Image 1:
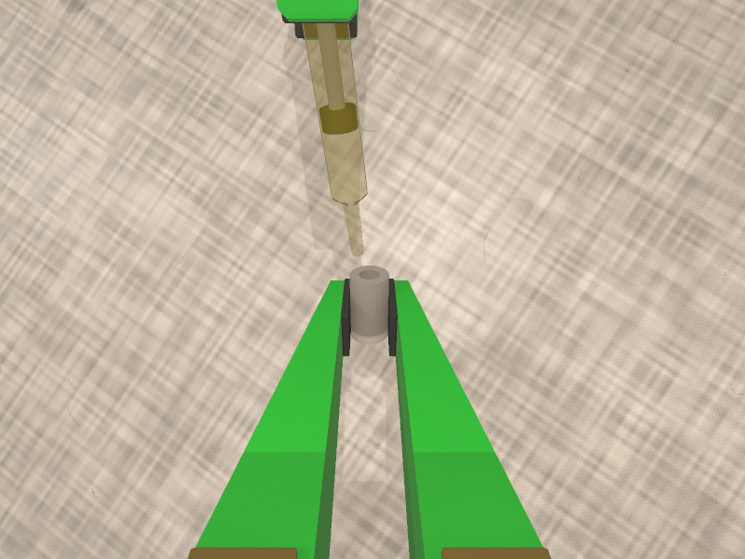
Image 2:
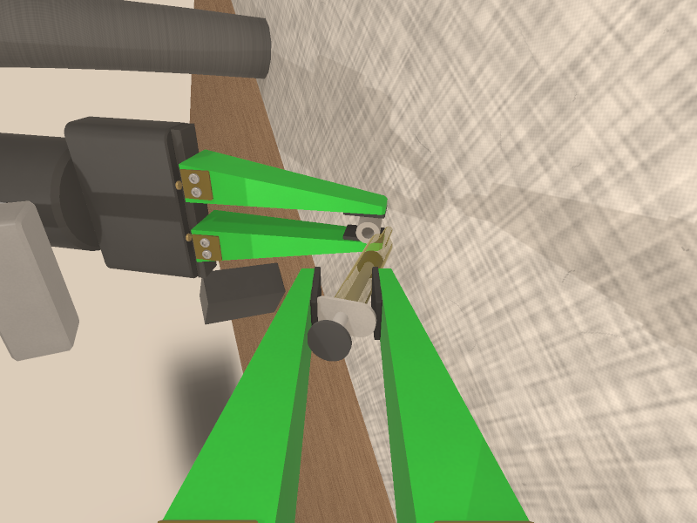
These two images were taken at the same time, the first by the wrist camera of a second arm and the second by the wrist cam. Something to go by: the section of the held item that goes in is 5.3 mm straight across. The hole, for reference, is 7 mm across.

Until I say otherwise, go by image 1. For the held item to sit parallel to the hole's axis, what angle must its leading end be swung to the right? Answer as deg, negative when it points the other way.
-6
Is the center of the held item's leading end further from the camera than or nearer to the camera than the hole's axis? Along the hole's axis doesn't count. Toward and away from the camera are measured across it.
further
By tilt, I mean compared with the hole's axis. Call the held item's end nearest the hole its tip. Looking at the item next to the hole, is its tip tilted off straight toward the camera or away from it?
Its tip is tilted off away from the camera.
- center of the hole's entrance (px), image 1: (369, 274)
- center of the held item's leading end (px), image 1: (357, 253)
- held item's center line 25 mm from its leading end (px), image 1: (348, 188)
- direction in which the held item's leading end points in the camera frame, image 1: [0.10, 0.79, 0.60]
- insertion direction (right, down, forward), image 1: [0.00, 0.87, 0.49]
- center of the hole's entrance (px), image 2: (367, 233)
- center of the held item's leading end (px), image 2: (388, 230)
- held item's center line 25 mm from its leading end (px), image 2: (379, 246)
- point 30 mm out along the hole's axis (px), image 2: (362, 259)
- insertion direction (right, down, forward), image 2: [0.14, -0.50, 0.85]
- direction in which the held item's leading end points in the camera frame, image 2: [0.26, -0.40, 0.88]
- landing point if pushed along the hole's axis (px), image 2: (388, 228)
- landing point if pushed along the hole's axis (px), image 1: (357, 259)
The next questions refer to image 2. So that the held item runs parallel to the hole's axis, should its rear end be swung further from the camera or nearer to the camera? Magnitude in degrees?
5° further
